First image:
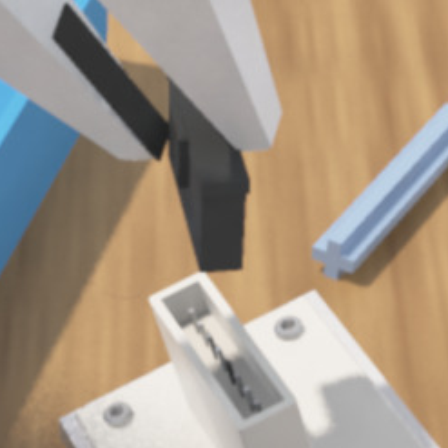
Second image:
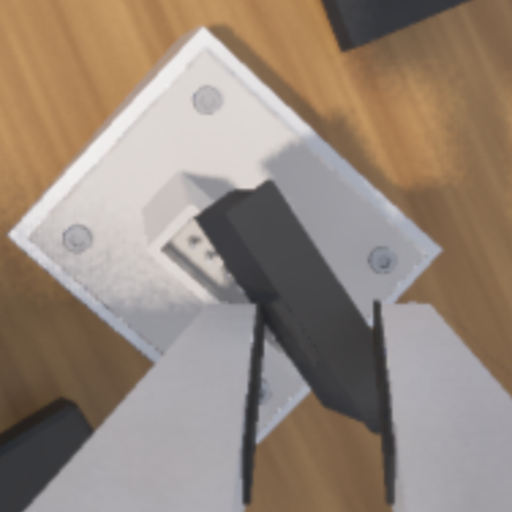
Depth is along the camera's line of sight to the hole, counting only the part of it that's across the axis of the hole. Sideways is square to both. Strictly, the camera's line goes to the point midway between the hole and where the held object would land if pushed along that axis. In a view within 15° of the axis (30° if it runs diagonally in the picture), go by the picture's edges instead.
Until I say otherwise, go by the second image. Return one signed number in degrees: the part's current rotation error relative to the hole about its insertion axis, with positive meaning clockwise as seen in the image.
15

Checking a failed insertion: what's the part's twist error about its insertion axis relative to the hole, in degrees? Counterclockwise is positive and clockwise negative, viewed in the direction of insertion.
-15°

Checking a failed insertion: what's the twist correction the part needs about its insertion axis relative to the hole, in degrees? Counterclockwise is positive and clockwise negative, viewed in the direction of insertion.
15°

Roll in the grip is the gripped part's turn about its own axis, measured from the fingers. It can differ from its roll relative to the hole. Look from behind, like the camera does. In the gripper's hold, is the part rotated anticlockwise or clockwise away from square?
It's rotated anticlockwise by 35 degrees.

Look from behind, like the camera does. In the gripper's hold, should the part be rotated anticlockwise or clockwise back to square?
It should be rotated clockwise by 35 degrees.

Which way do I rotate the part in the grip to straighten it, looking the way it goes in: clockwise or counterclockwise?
clockwise

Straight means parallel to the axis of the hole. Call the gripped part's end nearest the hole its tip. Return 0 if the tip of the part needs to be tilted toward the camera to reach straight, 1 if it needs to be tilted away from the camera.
0

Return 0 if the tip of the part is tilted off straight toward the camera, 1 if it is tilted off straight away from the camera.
1

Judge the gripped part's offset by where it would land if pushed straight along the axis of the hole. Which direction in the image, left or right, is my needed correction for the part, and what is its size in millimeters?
Left, 3 mm

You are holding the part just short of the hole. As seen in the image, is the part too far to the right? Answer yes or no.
Yes

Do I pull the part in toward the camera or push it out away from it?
Push it out away from the camera, 6 mm.

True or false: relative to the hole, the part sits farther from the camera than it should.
False

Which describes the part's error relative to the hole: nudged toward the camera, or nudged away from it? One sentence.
It's nudged toward the camera.

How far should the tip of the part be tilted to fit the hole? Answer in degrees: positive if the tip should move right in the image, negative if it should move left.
+15°

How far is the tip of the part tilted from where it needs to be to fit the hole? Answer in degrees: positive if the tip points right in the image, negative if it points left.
-15°
